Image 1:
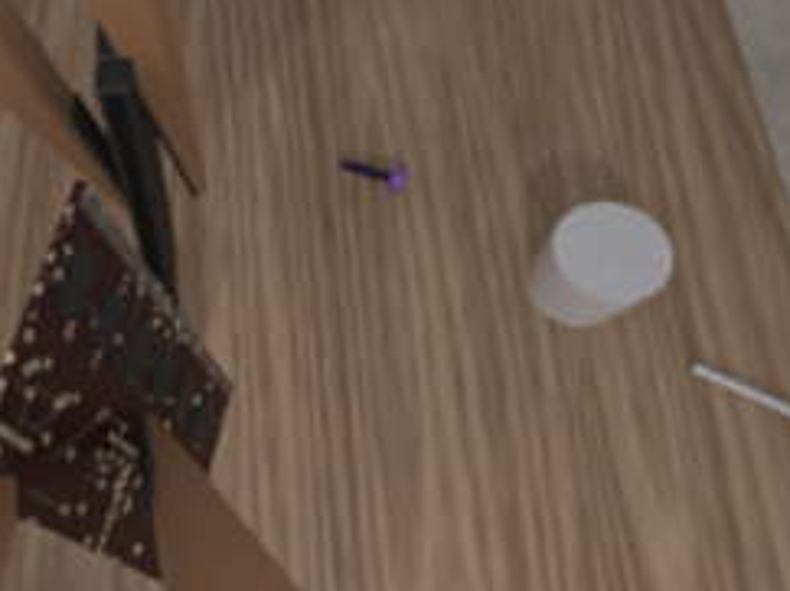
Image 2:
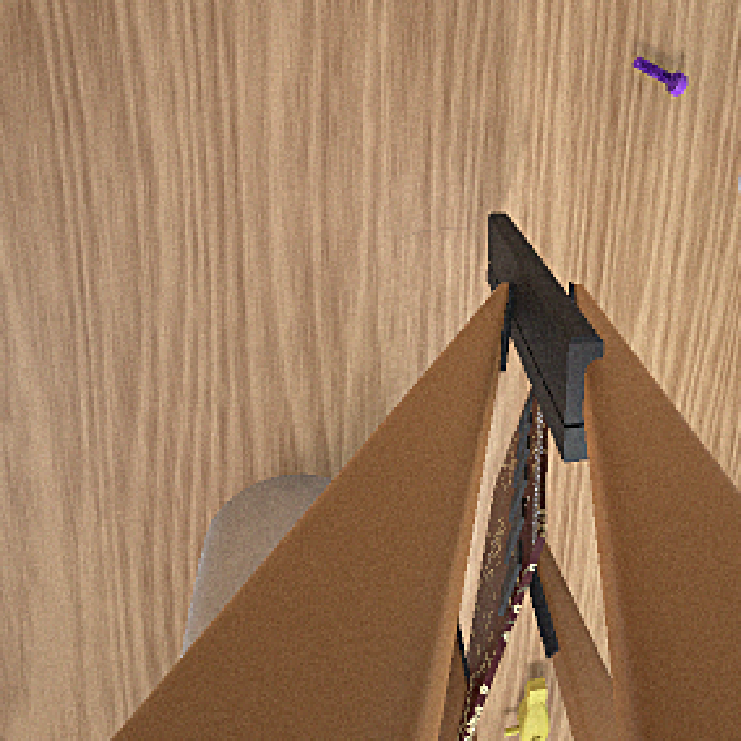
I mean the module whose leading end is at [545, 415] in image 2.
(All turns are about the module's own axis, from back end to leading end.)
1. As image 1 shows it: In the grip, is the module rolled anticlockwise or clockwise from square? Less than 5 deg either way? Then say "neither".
Anticlockwise

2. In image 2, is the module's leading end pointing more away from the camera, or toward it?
Toward

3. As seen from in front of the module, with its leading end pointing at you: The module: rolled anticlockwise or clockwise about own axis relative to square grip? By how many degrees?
26.7 deg clockwise

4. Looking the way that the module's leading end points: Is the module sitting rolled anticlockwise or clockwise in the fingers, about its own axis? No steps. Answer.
Anticlockwise

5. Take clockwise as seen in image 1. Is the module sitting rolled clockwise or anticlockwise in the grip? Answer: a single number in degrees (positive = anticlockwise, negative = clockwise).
26.7
